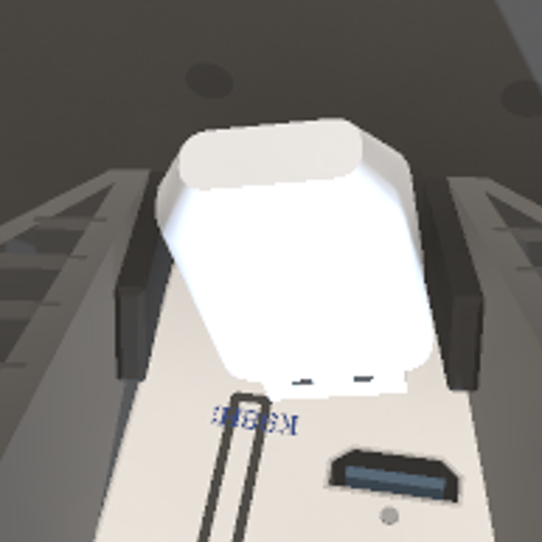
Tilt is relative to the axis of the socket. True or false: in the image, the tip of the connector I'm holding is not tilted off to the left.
True

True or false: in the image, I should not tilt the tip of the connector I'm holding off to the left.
False

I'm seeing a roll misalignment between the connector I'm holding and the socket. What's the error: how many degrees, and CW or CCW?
9° CCW

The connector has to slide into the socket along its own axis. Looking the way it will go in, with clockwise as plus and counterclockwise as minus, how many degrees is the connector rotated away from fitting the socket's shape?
-9°

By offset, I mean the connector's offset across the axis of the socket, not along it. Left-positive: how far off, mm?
5.9 mm

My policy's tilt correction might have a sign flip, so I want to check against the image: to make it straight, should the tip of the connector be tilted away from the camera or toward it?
The tip should be tilted toward the camera.
